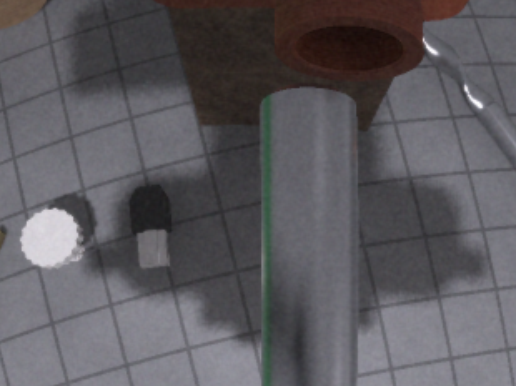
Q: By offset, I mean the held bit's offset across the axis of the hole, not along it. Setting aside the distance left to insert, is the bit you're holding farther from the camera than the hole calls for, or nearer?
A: Farther
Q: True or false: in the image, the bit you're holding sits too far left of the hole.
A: True
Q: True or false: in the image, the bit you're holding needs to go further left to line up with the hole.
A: False
